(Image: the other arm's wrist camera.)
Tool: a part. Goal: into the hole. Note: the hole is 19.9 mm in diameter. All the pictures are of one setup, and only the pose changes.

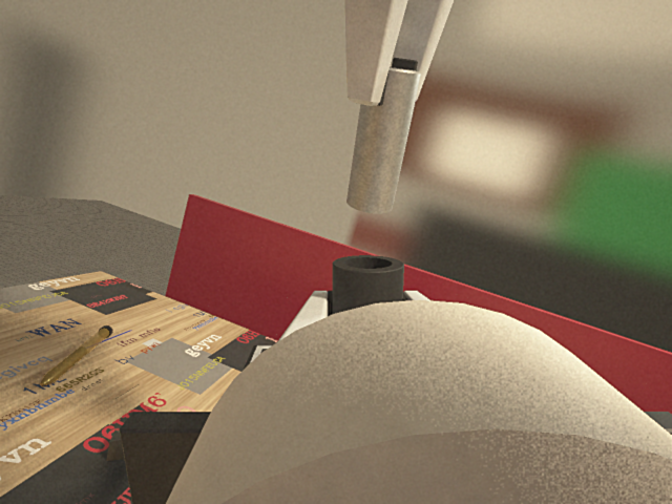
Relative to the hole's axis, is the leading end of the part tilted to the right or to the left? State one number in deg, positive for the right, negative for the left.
-8.4
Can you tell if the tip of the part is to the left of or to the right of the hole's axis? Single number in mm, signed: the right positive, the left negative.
0.1
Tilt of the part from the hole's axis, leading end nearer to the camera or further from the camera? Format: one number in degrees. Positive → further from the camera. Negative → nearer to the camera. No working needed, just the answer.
16.3
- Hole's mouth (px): (367,262)
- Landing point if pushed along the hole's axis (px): (368,263)
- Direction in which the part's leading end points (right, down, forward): [-0.12, 0.87, 0.48]

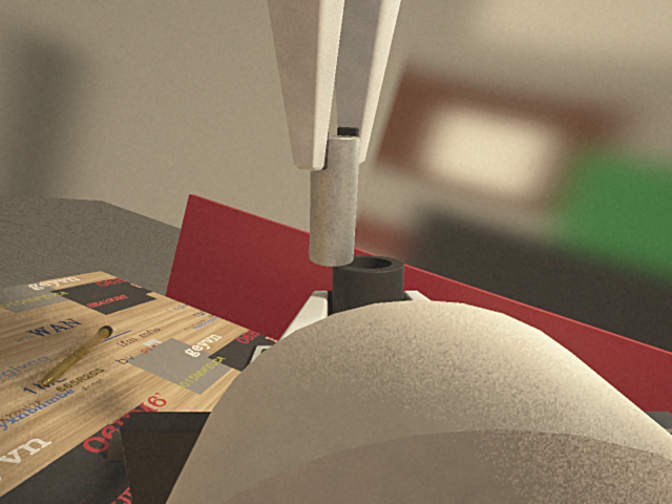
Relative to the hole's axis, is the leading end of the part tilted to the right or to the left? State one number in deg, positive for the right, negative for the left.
-2.4
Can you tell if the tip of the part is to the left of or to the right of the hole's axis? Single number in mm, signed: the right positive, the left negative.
-15.2
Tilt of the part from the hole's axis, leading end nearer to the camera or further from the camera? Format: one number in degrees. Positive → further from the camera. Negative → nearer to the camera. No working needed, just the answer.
8.3
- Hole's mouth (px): (367,262)
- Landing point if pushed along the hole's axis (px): (331,261)
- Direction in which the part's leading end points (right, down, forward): [-0.04, 0.94, 0.34]

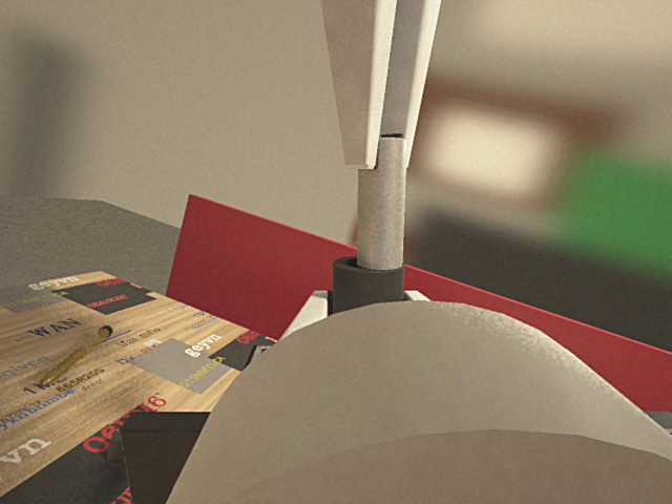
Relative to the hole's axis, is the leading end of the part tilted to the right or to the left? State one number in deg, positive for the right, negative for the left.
0.0
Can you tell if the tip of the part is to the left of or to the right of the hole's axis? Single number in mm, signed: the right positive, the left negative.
4.7
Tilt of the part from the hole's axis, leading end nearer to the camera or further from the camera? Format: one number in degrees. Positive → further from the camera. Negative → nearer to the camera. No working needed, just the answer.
0.0
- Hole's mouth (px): (367,262)
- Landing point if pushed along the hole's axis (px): (379,264)
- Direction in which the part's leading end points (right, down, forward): [0.00, 0.98, 0.20]

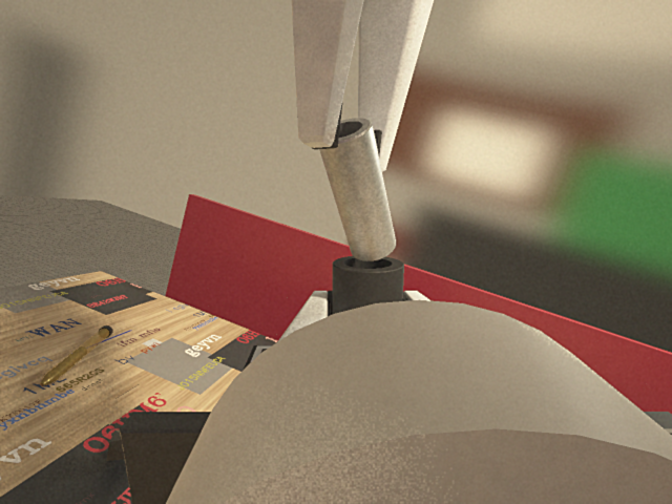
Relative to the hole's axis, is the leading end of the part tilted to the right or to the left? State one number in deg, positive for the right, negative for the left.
12.4
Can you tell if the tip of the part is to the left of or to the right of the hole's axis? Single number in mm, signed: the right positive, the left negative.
1.9
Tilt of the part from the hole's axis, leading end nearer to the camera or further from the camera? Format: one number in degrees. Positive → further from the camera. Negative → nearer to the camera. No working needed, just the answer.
28.3
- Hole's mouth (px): (367,262)
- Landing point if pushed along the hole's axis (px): (372,265)
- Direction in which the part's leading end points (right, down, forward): [0.26, 0.75, 0.61]

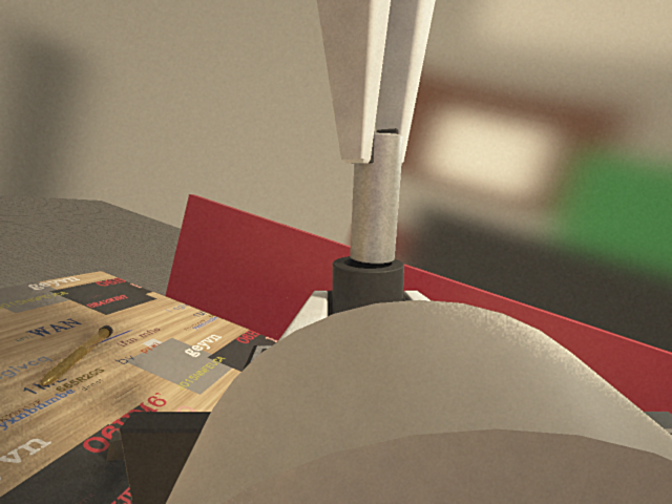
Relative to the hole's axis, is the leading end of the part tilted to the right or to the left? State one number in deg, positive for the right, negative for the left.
-2.0
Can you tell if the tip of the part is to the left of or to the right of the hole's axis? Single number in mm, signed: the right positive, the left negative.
1.7
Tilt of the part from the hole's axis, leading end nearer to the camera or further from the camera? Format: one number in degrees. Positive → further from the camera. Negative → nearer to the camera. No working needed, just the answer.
1.8
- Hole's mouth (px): (367,262)
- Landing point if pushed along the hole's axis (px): (372,262)
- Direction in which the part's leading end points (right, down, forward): [-0.03, 0.97, 0.24]

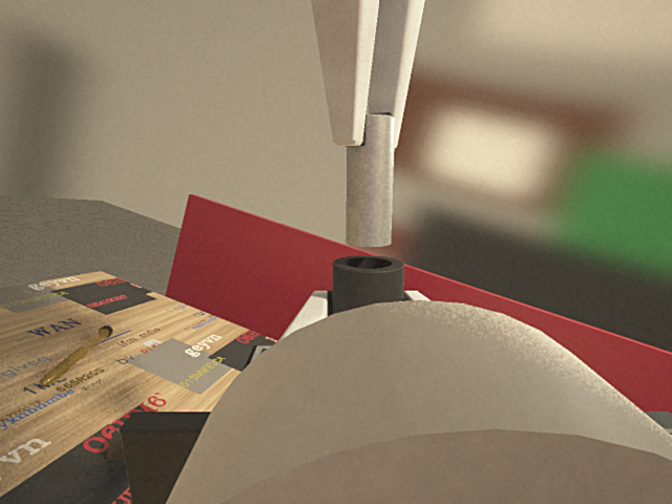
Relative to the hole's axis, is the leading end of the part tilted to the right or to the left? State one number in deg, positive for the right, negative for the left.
0.0
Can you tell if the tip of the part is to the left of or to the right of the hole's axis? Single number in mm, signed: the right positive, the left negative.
0.0
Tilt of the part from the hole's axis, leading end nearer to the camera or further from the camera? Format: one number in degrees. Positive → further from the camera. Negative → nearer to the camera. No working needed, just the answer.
0.0
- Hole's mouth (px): (367,262)
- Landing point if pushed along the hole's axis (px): (367,262)
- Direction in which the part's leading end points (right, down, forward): [0.00, 0.98, 0.20]

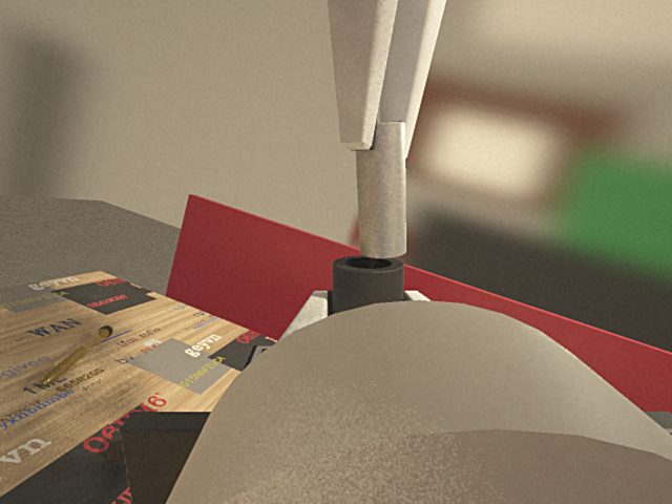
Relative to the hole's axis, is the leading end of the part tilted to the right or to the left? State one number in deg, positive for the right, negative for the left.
3.2
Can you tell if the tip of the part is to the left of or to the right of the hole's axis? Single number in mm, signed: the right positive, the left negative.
6.0
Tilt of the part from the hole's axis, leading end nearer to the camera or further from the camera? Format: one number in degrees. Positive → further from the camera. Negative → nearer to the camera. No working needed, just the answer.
4.6
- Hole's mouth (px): (367,262)
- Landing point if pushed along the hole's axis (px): (382,264)
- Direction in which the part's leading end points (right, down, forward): [0.06, 0.96, 0.28]

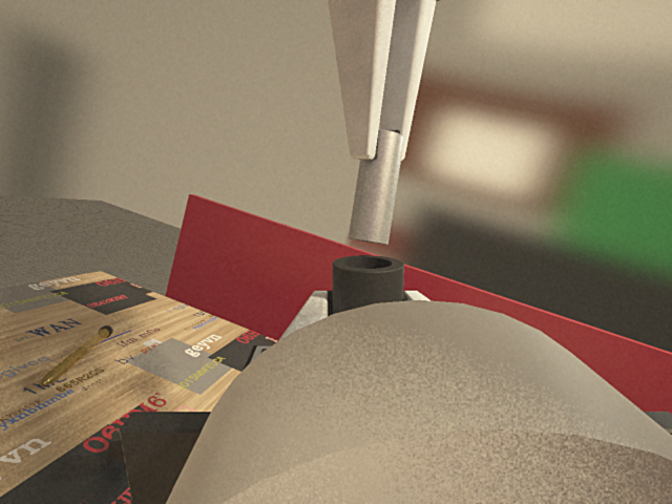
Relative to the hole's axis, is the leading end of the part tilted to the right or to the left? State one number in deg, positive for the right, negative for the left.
-7.5
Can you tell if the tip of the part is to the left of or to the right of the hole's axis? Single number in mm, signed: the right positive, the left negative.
-0.2
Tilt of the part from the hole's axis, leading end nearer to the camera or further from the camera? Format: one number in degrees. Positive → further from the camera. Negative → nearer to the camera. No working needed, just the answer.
-12.1
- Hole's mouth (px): (367,262)
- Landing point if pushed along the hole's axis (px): (367,254)
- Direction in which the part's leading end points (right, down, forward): [-0.15, 0.99, 0.01]
